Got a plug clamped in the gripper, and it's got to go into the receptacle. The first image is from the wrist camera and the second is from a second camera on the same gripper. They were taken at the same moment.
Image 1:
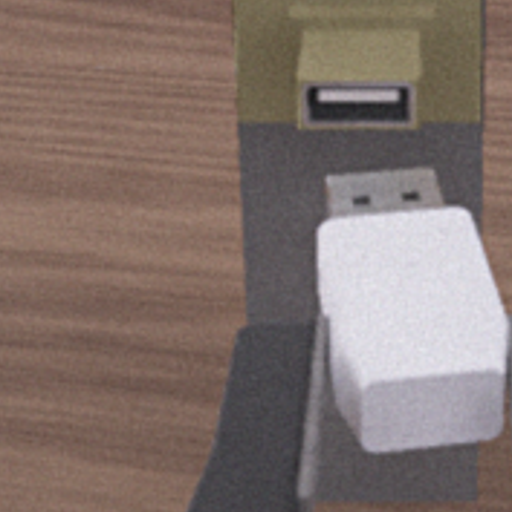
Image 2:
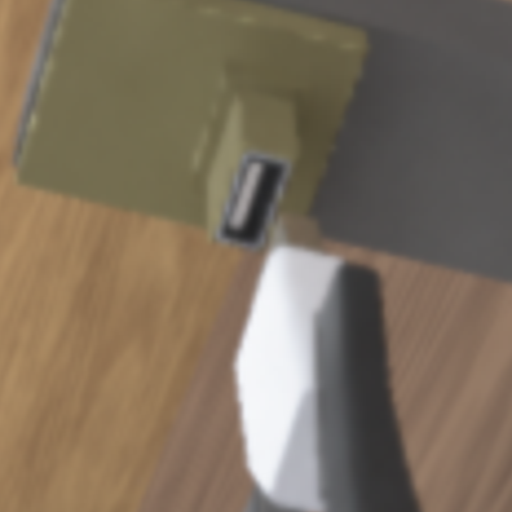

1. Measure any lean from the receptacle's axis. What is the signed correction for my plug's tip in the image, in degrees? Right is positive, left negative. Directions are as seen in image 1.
9°
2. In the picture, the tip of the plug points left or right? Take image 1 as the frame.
left
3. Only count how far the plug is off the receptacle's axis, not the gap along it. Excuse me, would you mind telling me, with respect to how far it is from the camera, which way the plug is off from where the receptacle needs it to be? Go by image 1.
Too far from the camera
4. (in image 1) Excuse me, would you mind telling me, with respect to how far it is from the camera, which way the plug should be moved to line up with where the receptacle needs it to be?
Nearer the camera
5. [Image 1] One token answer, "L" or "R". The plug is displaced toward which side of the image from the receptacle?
R
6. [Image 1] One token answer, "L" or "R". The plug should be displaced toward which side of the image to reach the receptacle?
L
